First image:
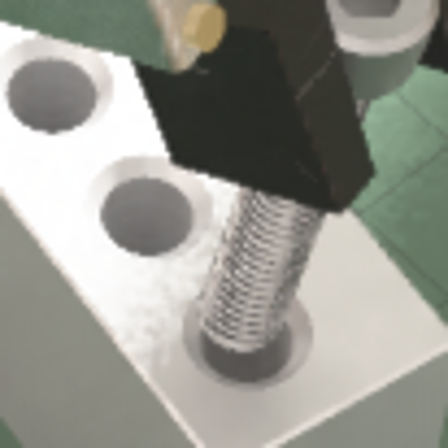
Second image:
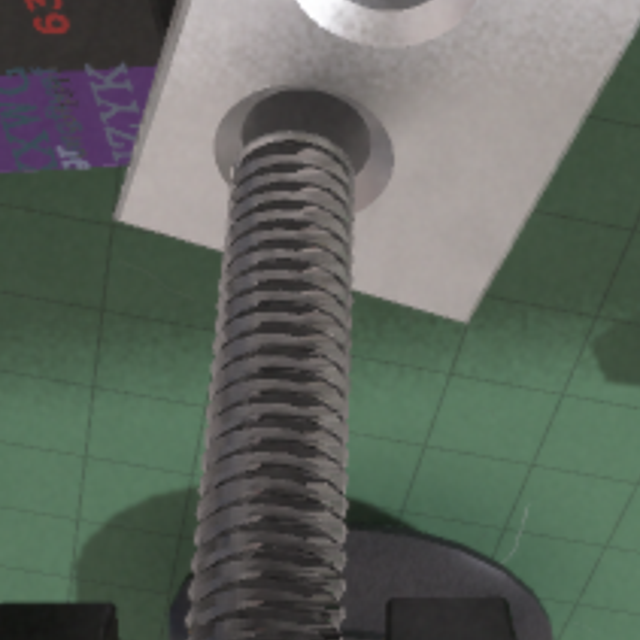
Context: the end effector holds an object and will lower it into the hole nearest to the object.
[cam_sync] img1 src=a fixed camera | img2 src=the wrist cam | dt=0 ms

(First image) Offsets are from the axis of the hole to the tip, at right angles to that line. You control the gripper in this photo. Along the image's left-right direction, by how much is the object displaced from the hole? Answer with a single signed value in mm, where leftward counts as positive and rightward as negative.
+1.2 mm

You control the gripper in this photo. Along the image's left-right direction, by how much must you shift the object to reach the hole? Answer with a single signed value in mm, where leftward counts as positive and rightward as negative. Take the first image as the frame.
-1.2 mm

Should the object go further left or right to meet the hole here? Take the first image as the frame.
right

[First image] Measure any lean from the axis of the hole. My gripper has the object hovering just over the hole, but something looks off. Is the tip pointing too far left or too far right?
Too far left.
